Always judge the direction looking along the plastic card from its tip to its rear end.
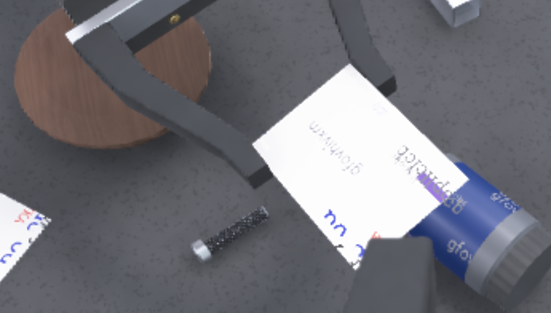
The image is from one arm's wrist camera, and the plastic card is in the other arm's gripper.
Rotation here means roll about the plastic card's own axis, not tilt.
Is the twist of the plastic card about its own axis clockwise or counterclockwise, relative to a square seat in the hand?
counterclockwise

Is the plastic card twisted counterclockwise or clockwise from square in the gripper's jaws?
counterclockwise
